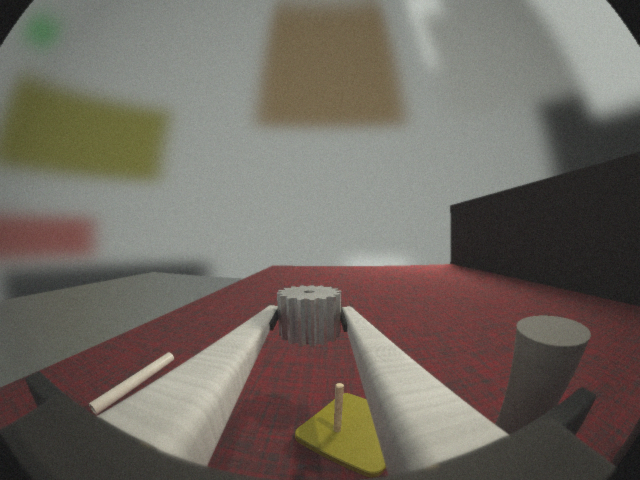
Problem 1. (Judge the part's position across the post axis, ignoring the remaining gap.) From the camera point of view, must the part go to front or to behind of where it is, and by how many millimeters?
To behind, 4 mm

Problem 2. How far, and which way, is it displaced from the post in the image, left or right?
17 mm left
